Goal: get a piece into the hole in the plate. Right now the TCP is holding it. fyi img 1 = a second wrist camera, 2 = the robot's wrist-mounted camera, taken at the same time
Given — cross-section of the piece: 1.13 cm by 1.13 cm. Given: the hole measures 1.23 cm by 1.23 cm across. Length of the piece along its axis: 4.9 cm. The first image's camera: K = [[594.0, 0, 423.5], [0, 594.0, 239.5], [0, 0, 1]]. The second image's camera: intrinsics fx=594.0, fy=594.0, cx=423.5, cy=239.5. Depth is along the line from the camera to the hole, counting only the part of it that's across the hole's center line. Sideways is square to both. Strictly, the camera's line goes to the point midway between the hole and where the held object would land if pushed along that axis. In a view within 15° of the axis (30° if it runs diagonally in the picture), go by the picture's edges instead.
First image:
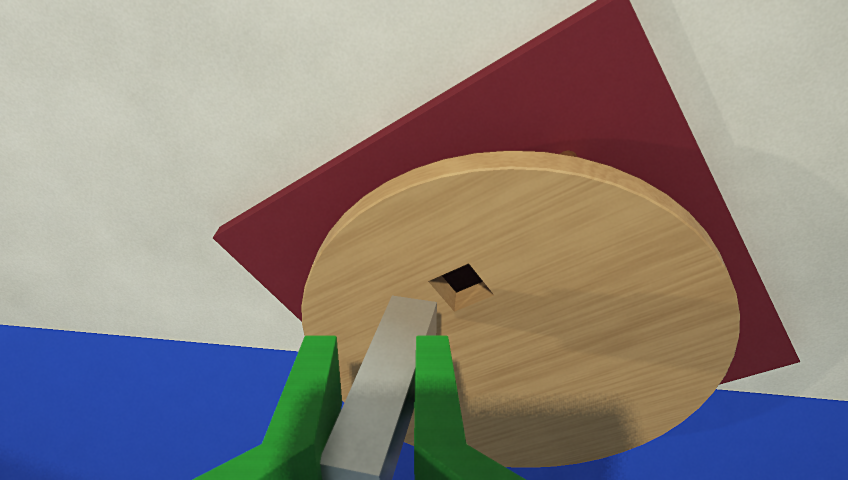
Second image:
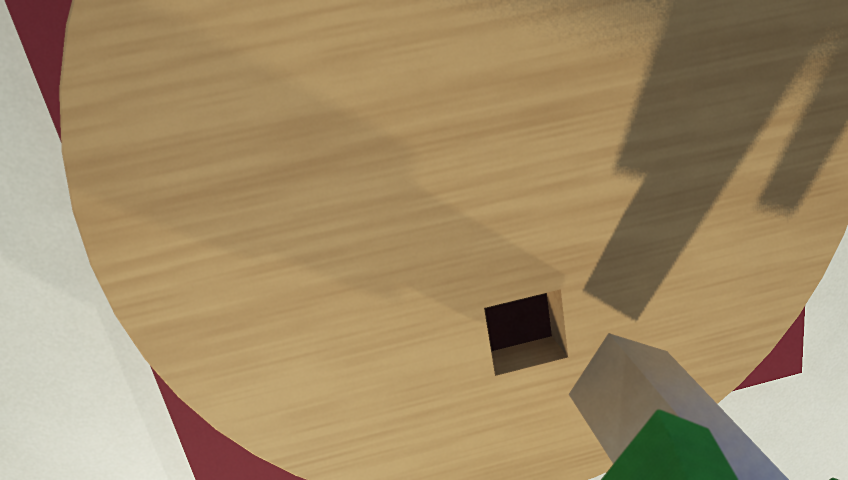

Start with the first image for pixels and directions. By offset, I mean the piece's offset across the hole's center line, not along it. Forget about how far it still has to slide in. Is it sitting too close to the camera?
No
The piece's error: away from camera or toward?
Away from the camera.
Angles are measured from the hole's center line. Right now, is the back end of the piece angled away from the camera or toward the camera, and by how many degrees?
Toward the camera, 5 degrees
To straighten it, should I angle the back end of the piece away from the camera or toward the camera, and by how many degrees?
Away from the camera, 5 degrees
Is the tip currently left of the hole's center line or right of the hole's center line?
Left
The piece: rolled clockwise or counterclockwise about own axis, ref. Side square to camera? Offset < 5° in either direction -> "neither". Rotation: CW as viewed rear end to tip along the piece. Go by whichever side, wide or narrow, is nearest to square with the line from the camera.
Counterclockwise
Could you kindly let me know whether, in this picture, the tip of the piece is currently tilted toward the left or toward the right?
The tip is tilted toward the right.
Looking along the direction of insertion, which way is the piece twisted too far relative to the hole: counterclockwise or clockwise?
clockwise
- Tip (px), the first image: x=414, y=316
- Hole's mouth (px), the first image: x=461, y=288
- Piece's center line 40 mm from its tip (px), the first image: x=365, y=447
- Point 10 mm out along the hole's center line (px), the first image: x=458, y=316
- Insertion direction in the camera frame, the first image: [0.11, -0.61, 0.78]
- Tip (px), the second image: x=618, y=372
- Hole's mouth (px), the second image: x=527, y=333
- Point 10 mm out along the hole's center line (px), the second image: x=550, y=366
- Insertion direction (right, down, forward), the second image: [-0.16, -0.32, 0.93]
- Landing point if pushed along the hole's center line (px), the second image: x=591, y=342
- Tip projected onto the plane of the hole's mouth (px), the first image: x=418, y=291
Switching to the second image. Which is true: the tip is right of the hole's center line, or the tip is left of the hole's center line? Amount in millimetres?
Right, 7.1 mm
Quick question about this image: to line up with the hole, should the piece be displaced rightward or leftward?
It should be displaced leftward.
